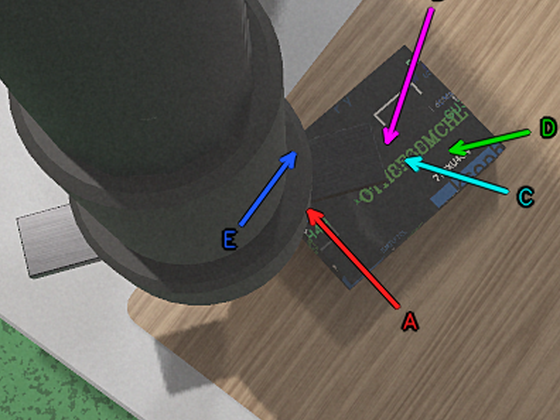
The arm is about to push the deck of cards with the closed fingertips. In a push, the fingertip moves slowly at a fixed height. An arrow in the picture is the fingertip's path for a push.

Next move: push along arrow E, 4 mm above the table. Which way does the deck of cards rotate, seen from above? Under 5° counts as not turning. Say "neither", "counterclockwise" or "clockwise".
clockwise
